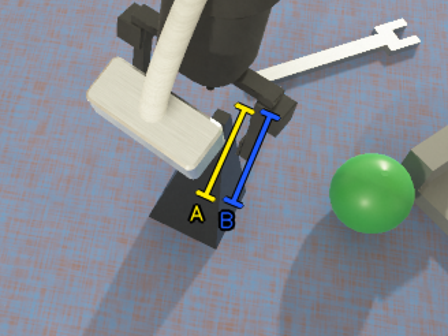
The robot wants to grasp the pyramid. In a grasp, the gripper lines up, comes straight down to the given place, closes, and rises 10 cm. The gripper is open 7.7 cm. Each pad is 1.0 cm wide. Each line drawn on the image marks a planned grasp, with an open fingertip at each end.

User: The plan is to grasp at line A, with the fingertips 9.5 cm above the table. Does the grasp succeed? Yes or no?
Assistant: Yes
